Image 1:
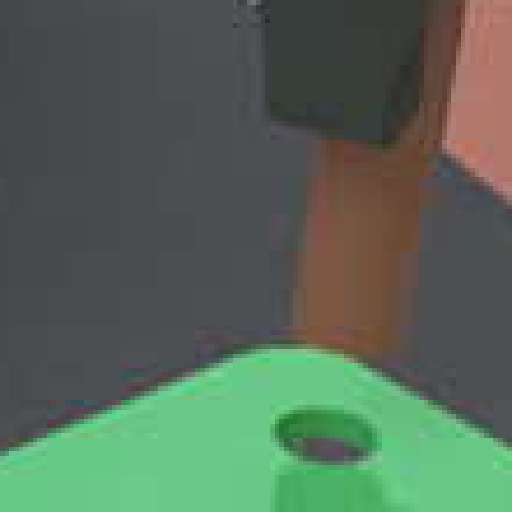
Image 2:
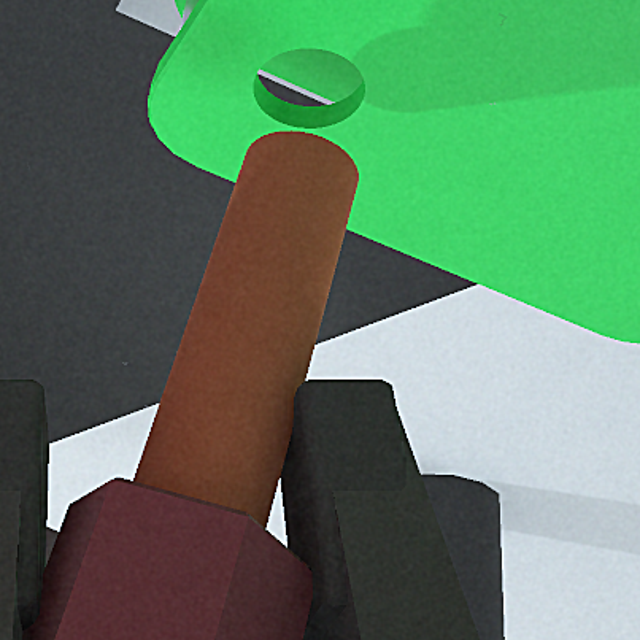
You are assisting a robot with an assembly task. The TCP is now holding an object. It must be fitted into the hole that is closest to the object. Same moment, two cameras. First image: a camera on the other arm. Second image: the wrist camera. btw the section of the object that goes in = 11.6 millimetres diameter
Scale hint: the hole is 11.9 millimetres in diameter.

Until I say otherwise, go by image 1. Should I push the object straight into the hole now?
Not yet. Tilt the object's back end 9° nearer to the camera, pivoting on its leading end. Move the object 0.6 mm to the left. Then push it straight in.
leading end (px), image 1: (346, 338)
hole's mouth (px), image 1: (325, 435)
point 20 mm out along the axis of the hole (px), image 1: (351, 266)
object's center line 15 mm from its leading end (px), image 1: (368, 195)
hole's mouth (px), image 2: (308, 90)
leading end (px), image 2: (300, 170)
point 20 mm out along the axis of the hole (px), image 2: (292, 237)
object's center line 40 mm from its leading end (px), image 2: (187, 542)
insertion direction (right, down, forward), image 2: [0.19, -0.82, 0.53]
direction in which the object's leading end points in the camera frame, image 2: [0.33, -0.81, 0.48]
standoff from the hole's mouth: 12.0 mm
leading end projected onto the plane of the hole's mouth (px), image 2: (309, 85)
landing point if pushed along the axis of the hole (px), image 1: (331, 437)
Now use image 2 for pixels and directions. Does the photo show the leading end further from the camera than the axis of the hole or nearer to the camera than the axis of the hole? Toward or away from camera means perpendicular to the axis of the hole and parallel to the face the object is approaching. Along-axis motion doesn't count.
nearer
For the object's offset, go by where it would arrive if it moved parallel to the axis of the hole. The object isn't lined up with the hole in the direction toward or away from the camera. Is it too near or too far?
Too near
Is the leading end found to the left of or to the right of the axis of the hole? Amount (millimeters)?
right, 0.1 mm
